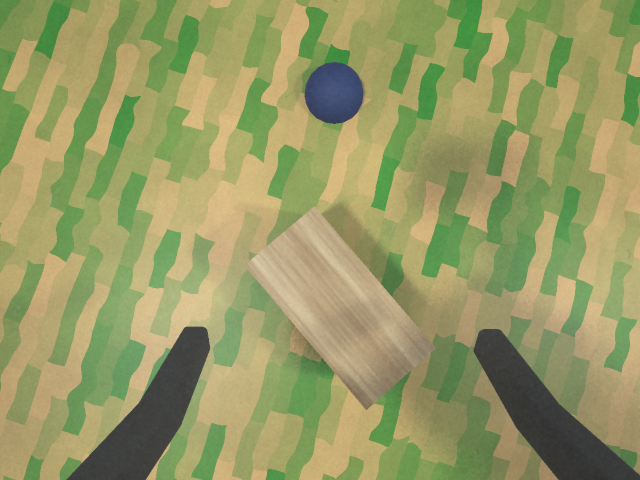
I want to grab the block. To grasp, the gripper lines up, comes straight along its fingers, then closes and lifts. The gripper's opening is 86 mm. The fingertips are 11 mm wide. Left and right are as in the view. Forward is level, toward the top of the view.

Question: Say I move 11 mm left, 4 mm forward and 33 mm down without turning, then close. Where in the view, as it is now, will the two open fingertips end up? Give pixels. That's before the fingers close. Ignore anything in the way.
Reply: [207, 312] and [413, 314]

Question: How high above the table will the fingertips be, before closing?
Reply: 38 mm

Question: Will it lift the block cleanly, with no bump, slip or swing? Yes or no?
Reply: No

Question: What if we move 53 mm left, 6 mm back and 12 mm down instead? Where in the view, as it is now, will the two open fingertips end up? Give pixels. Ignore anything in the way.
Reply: [68, 348] and [312, 350]

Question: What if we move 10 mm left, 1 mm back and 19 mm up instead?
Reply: [148, 359] and [472, 361]
